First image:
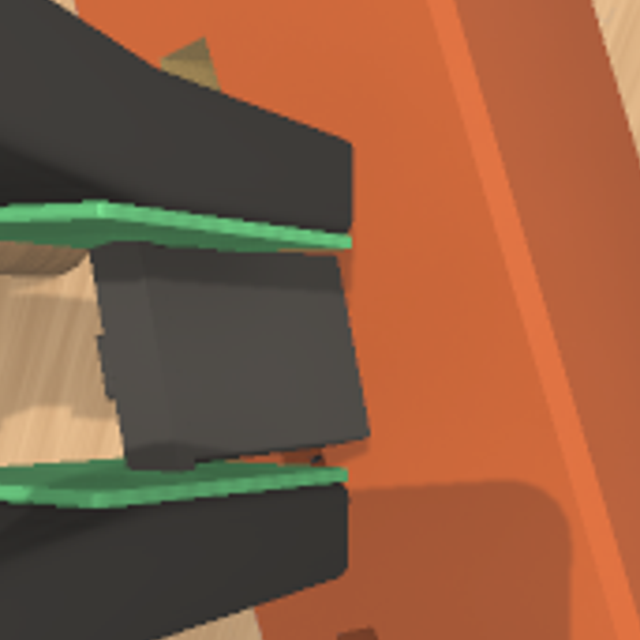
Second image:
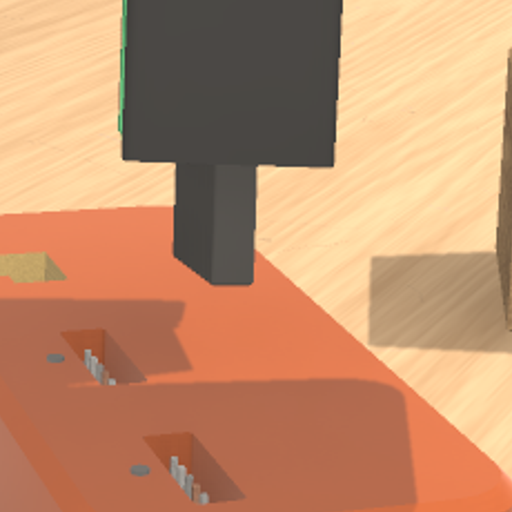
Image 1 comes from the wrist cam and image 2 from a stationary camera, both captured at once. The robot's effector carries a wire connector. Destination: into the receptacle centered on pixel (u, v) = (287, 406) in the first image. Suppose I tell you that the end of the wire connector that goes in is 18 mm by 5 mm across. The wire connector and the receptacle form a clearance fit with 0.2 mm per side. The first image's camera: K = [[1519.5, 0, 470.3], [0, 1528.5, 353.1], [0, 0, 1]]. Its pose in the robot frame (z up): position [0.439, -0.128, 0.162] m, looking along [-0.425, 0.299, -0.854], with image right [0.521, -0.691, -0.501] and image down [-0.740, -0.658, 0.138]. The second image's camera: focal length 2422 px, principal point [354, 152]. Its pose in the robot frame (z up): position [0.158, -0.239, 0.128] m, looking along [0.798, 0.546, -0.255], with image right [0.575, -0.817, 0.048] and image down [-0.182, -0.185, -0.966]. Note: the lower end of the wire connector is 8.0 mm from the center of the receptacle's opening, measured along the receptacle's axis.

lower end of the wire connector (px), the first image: [335, 350]
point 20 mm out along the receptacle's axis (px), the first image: [161, 442]
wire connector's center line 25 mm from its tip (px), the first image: [161, 357]
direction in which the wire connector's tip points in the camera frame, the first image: [0.50, -0.02, 0.87]
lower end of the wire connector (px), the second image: [212, 270]
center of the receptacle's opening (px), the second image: [102, 356]
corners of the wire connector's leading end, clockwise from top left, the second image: [171, 256], [212, 255], [254, 285], [211, 287]
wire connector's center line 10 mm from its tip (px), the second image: [214, 185]
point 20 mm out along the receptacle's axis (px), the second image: [106, 186]
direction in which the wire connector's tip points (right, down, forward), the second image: [-0.04, 0.99, 0.14]
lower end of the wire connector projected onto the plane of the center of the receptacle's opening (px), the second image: [209, 336]
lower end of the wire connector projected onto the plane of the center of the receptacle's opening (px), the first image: [380, 339]

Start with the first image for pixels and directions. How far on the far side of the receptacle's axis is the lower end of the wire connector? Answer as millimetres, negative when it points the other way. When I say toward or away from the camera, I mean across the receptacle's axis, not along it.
-13.7

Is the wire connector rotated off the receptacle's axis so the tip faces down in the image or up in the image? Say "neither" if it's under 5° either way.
down

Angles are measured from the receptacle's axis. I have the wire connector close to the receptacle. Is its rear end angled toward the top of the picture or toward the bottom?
Top

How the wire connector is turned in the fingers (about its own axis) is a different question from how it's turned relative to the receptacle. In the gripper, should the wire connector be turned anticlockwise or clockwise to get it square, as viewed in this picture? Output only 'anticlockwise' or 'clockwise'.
clockwise

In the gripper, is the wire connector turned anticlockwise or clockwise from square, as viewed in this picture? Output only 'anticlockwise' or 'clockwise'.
anticlockwise

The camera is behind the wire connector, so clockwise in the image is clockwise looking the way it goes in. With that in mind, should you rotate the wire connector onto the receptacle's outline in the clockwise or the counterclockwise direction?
Rotate it in the counterclockwise direction.

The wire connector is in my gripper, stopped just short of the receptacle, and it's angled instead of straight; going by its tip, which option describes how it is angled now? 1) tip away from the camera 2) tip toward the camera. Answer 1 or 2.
1

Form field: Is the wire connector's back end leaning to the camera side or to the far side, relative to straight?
The back end leans 2° to the camera side.

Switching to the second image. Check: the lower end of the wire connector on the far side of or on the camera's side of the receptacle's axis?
far side
